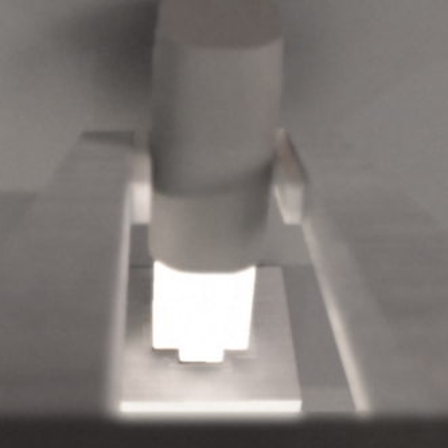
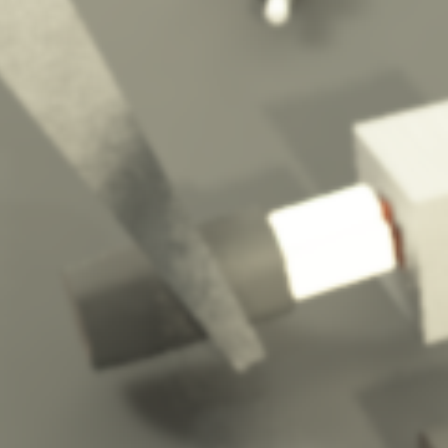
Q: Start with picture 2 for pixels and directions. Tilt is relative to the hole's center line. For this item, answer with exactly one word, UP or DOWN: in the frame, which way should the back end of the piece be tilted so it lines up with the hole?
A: UP
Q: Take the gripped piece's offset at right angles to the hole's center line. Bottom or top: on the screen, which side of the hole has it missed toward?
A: top
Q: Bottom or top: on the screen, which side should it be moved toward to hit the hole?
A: bottom
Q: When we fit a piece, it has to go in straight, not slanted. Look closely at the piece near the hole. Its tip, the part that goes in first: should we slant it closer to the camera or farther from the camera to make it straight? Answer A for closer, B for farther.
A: B
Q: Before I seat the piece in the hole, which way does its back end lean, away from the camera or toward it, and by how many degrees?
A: Away from the camera, by 3 degrees.
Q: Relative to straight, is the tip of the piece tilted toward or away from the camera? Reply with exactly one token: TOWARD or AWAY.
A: TOWARD
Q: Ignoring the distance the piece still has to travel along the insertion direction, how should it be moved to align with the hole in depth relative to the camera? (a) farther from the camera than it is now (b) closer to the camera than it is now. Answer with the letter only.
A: a
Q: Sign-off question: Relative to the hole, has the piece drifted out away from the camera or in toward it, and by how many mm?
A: In toward the camera, 0.9 mm
